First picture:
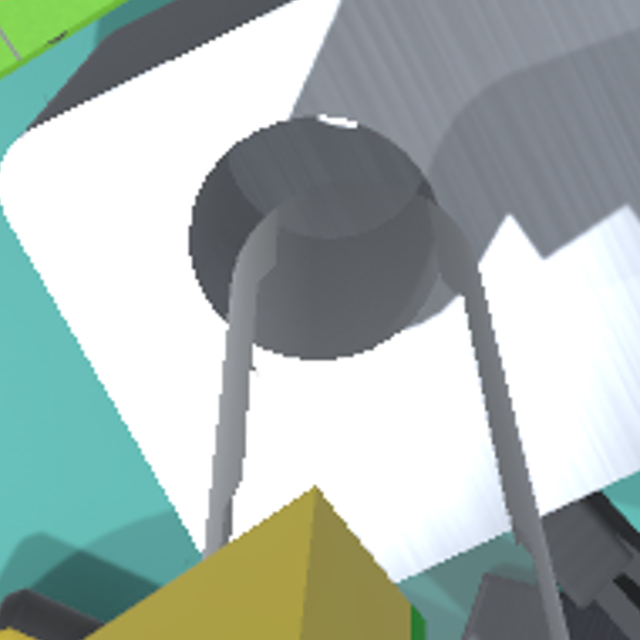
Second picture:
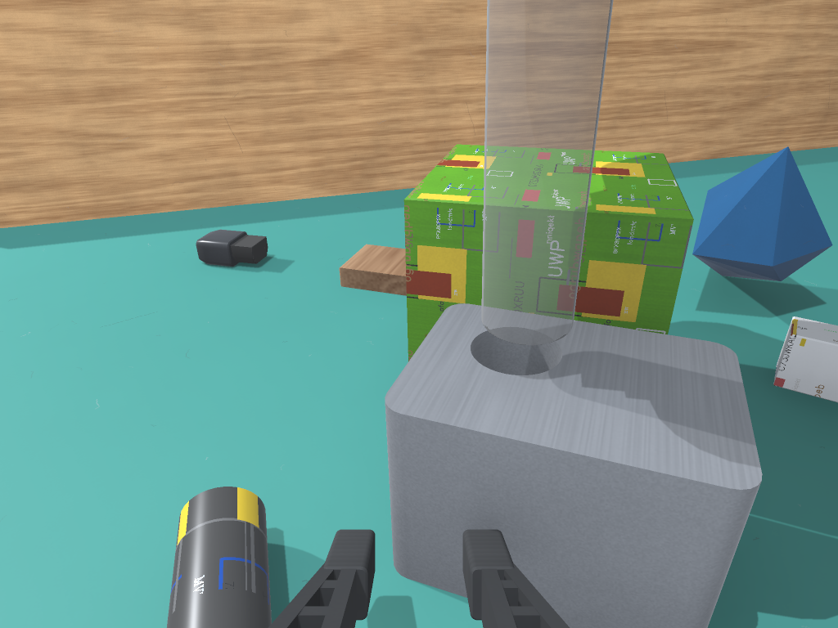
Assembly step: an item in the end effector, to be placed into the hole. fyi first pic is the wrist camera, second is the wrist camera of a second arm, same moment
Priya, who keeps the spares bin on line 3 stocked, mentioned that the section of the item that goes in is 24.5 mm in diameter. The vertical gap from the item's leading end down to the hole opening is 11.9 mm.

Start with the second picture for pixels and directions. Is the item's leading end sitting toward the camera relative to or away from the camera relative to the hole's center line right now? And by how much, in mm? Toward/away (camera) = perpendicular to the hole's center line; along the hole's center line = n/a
toward, 4 mm
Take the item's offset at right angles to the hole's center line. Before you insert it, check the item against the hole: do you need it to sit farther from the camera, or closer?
Farther
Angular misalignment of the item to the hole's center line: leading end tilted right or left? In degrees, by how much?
right, 0.8°
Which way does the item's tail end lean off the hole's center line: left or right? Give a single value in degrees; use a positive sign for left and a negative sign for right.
+0.8
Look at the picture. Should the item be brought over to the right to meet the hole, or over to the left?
left
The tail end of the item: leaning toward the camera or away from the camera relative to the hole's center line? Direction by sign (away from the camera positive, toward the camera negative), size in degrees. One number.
-4.8
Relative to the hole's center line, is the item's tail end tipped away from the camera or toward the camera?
toward
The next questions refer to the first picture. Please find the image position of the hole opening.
(316, 241)
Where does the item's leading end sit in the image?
(357, 295)
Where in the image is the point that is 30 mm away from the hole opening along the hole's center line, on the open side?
(304, 335)
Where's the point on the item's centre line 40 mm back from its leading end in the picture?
(370, 490)
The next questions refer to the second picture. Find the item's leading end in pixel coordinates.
(526, 321)
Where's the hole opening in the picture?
(515, 349)
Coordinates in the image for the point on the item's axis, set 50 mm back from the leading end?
(539, 136)
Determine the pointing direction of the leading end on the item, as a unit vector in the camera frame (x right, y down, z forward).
[0.04, 0.84, 0.54]
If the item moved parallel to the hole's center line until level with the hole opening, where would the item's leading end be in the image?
(523, 358)
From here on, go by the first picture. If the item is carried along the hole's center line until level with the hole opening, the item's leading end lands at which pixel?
(358, 260)
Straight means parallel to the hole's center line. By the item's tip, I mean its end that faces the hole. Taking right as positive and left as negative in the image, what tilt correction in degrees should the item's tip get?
2.4°
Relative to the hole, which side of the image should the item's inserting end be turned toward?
Right
